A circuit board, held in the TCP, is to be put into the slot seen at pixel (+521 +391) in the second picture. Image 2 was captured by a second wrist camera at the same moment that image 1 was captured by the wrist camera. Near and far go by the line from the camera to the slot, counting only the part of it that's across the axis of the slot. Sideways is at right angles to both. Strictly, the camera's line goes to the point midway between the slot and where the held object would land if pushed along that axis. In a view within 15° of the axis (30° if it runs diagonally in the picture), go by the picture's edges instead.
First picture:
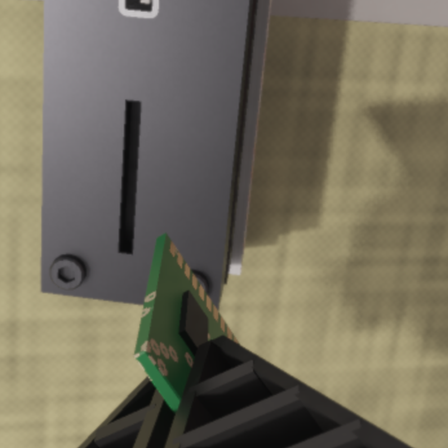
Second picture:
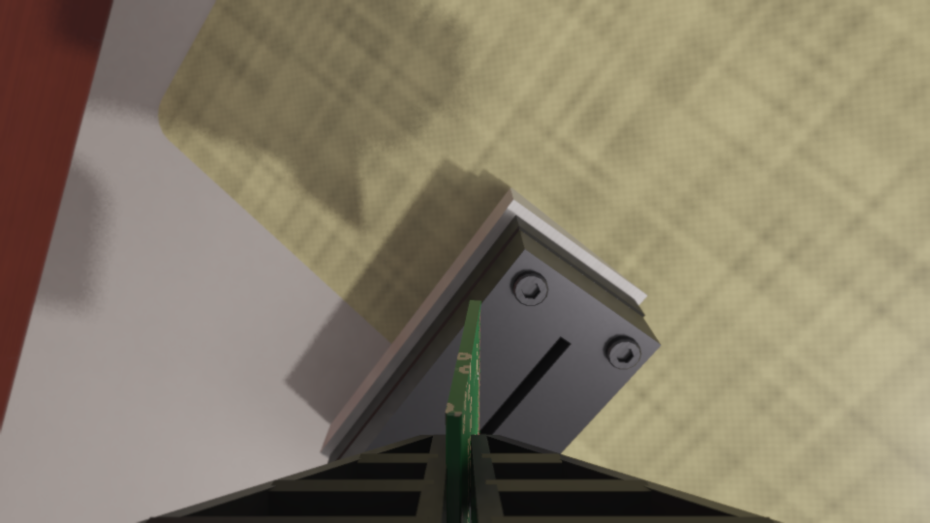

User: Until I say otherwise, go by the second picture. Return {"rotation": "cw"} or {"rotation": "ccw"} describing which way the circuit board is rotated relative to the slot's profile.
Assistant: {"rotation": "ccw"}
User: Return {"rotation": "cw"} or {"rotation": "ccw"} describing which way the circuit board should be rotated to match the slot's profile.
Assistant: {"rotation": "cw"}
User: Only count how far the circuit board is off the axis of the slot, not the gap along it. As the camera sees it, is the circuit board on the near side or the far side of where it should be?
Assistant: the near side
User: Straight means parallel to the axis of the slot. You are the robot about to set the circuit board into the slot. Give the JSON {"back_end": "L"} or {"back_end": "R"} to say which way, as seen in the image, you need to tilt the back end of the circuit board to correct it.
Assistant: {"back_end": "R"}
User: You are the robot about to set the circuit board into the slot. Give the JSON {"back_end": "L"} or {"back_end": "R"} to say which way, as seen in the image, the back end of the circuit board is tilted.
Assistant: {"back_end": "L"}
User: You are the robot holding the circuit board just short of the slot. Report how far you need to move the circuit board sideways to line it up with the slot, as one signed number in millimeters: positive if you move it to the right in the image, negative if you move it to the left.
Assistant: +8.2 mm
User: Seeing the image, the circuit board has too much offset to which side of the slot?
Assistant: The left
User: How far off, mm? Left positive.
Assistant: 8.2 mm
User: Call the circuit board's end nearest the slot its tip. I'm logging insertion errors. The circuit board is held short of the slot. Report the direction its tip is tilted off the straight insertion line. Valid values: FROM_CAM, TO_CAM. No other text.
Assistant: FROM_CAM
